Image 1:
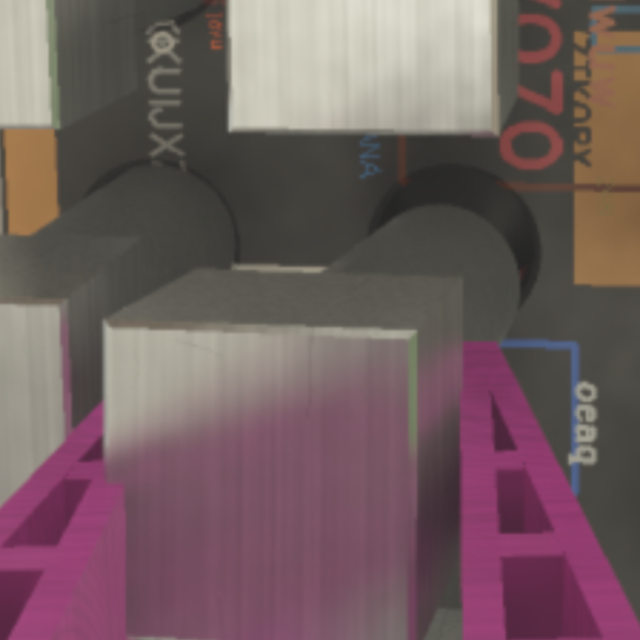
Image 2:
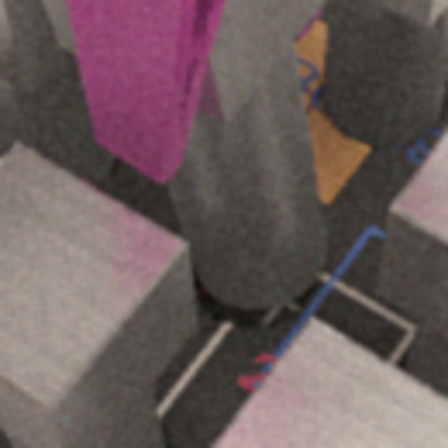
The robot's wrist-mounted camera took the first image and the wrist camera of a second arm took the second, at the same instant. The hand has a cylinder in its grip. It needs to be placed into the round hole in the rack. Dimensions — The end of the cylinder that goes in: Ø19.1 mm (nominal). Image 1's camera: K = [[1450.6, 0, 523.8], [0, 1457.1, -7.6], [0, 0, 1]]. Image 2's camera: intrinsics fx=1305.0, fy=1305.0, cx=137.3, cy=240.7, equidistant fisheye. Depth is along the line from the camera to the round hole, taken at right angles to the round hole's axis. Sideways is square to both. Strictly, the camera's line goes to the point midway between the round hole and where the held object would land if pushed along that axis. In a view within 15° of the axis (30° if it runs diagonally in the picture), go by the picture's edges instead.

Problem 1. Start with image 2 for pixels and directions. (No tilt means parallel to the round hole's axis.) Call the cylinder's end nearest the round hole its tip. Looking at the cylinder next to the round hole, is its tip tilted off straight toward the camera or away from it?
Its tip is tilted off toward the camera.
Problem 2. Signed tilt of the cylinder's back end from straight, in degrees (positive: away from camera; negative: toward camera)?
+2°
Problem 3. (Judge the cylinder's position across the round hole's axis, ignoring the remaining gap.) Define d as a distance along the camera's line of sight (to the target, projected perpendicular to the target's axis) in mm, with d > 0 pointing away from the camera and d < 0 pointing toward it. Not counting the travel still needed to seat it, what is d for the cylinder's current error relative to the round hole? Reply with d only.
-2
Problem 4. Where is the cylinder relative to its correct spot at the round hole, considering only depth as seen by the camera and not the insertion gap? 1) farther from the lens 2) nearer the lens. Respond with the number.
2
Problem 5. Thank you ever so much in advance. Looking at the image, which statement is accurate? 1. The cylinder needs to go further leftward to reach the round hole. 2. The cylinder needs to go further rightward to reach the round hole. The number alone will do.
1
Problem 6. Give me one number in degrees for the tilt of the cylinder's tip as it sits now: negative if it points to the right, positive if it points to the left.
-7°
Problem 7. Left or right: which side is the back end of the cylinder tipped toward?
Left
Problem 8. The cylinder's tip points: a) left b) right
b
